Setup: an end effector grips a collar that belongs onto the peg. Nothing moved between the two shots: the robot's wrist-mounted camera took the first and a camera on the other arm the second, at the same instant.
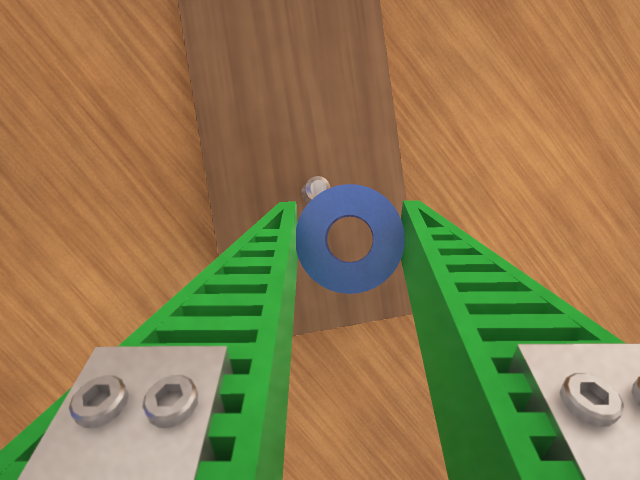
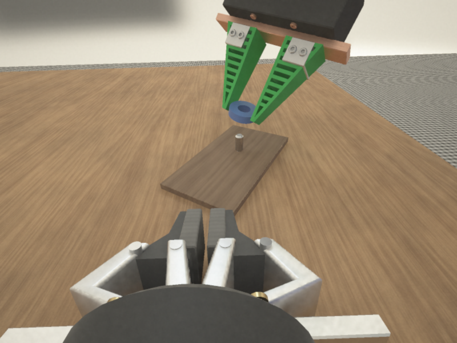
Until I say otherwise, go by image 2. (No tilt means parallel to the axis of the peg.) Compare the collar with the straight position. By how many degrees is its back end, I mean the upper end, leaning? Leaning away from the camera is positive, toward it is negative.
-10°
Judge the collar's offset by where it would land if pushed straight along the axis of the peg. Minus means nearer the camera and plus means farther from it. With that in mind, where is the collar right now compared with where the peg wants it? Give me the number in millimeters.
+15 mm
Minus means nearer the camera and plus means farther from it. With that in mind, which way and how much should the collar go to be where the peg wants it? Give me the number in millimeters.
-15 mm
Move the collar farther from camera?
No
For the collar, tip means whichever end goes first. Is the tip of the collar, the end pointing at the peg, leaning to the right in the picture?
No
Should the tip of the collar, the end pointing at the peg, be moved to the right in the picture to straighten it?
Yes
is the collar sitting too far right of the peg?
yes
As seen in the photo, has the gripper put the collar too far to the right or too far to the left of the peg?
It has put it too far to the right.
